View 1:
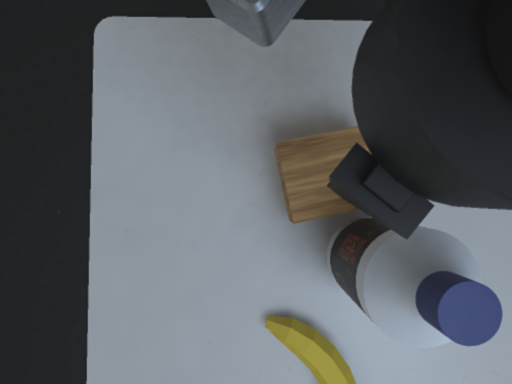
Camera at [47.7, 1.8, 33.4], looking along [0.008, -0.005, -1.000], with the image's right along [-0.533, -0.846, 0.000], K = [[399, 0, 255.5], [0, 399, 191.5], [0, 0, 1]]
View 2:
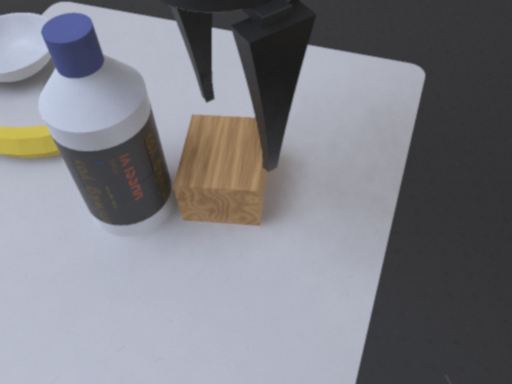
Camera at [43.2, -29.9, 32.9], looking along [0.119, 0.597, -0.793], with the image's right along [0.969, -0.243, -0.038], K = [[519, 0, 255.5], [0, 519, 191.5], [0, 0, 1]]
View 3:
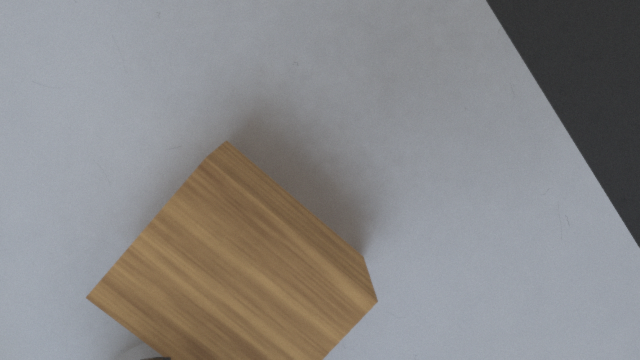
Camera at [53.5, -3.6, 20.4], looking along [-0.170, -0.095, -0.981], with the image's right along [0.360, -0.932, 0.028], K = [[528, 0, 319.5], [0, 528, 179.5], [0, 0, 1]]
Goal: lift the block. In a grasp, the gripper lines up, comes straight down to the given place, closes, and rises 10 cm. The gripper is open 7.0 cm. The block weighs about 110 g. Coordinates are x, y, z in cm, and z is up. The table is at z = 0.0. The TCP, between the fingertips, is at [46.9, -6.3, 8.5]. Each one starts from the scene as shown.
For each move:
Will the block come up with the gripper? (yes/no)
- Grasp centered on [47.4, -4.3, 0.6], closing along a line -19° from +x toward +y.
no
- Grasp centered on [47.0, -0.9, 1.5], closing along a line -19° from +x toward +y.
yes
